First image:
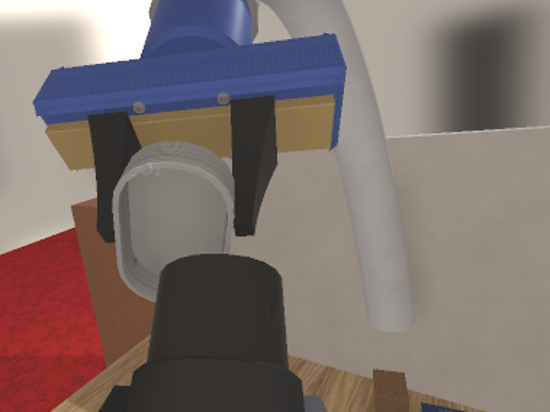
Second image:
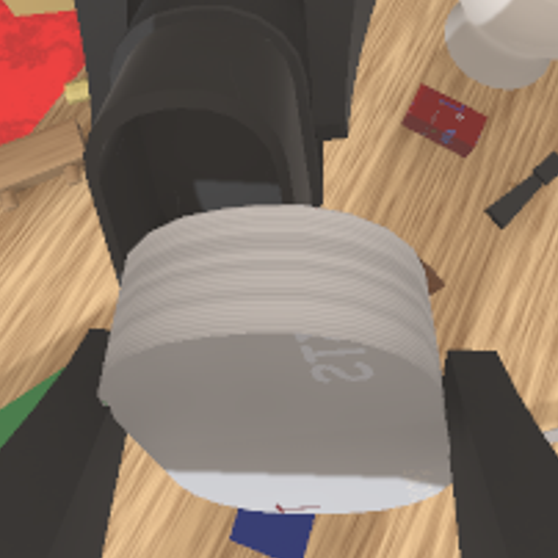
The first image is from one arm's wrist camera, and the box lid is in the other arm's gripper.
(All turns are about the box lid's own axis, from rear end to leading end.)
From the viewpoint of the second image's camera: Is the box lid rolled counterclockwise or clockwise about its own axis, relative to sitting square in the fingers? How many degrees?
13 degrees counterclockwise
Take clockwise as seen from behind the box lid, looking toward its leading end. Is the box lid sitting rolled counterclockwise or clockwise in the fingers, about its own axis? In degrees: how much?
13 degrees counterclockwise
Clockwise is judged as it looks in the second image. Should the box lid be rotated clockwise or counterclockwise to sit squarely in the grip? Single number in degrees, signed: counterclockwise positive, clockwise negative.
-13
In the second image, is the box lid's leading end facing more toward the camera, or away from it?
Away
